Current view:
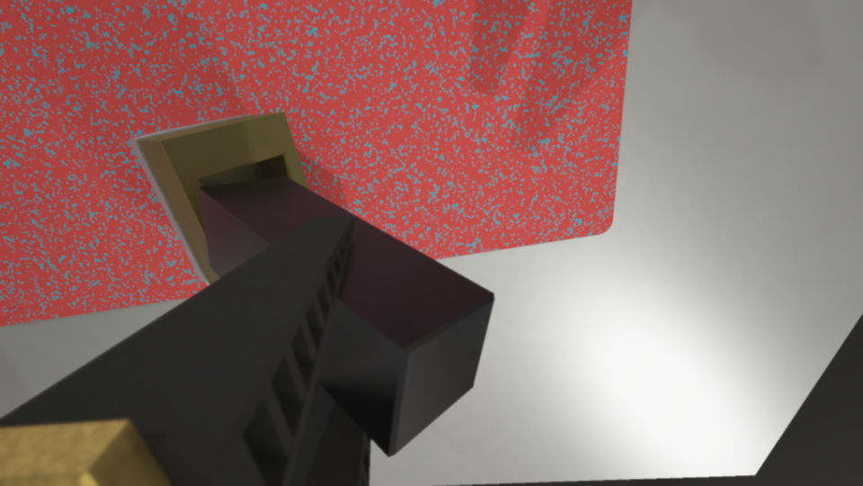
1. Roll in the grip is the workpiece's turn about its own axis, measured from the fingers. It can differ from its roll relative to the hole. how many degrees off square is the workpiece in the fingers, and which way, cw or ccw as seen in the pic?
9° cw

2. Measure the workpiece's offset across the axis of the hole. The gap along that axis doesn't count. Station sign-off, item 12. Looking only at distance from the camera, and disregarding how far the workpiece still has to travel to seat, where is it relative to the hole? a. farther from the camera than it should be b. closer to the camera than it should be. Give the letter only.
b

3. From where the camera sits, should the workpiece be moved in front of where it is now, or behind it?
behind

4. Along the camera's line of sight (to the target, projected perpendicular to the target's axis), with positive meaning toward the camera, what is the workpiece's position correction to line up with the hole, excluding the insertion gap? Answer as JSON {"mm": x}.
{"mm": -10.3}

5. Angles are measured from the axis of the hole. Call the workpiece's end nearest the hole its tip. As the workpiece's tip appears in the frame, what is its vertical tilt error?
Tip tilted up

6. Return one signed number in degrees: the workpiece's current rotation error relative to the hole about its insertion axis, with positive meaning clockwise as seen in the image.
11

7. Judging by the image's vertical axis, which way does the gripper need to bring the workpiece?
Up

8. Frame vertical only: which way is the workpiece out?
Toward the bottom

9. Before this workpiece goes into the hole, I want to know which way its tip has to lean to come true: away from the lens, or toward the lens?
Away from the lens

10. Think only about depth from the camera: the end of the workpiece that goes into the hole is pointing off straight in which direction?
Toward the camera

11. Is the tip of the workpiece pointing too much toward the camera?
Yes
